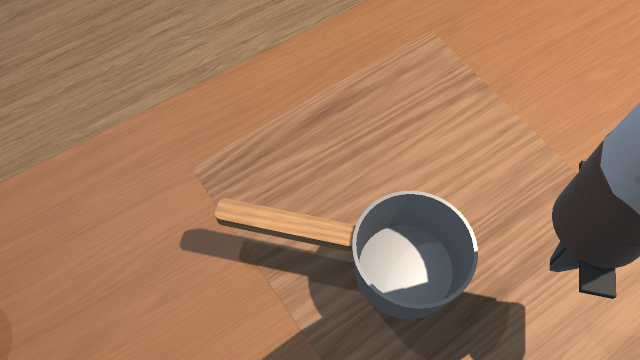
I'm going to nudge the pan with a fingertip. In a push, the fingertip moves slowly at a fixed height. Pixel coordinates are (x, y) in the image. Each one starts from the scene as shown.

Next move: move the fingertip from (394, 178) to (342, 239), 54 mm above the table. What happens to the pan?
It slides, and turns counterclockwise by about 15° (seen from above).

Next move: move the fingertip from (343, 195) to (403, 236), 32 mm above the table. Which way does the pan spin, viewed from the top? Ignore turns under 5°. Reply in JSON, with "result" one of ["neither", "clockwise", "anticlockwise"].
{"result": "clockwise"}

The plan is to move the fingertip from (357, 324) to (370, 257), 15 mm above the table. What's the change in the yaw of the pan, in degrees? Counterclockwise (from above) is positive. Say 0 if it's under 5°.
-34
